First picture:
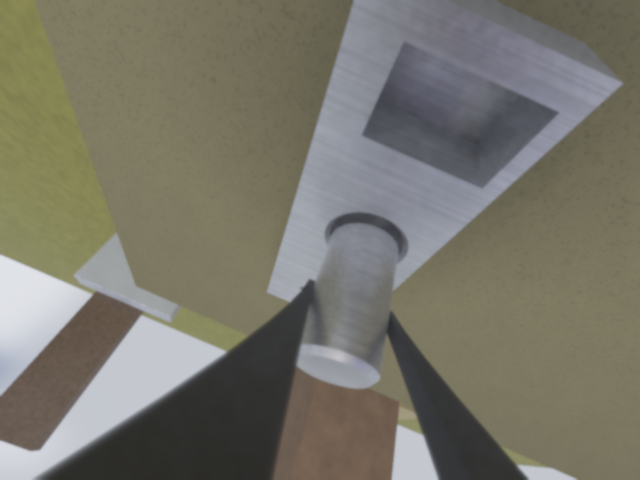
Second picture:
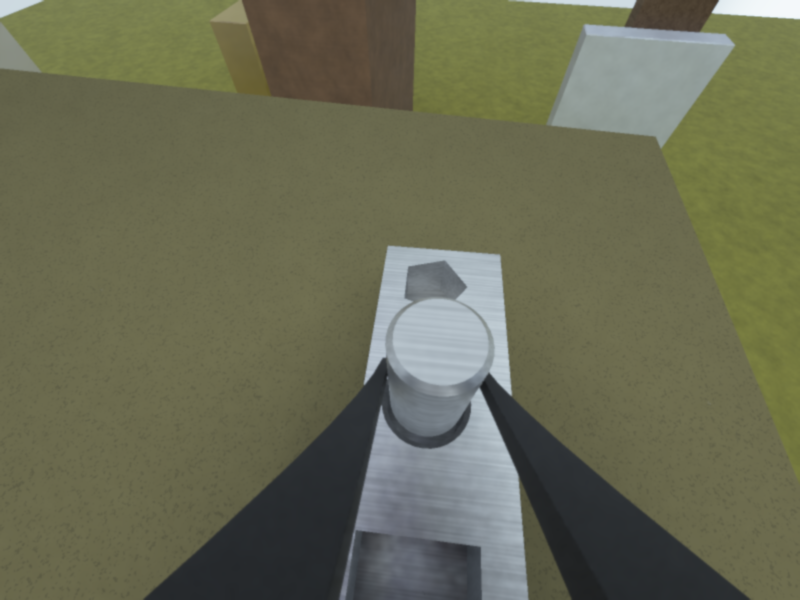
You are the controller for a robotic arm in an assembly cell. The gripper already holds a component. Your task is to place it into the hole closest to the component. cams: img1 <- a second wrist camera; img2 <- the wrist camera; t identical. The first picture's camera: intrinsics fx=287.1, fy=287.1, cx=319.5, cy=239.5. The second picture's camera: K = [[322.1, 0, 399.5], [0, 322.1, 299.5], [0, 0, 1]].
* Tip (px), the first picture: (364, 244)
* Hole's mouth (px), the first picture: (364, 243)
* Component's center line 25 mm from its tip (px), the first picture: (351, 294)
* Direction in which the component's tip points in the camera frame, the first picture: [0.28, -0.73, 0.62]
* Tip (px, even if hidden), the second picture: (426, 398)
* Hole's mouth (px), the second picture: (426, 400)
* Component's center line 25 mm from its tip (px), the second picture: (431, 376)
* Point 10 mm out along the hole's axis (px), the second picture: (428, 392)
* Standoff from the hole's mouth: 0.1 mm
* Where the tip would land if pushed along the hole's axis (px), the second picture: (426, 399)
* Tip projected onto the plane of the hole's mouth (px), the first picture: (364, 244)

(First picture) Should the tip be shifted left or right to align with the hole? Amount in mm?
0.2 mm right
